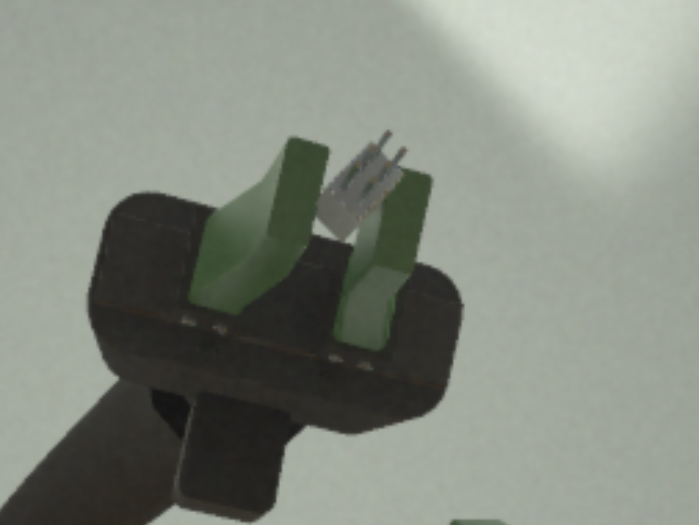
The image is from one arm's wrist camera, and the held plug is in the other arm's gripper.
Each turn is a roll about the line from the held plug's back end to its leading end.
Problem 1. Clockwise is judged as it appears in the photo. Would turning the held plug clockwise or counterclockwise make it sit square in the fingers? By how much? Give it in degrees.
counterclockwise, 31°
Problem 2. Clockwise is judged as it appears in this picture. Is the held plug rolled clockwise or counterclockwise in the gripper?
clockwise
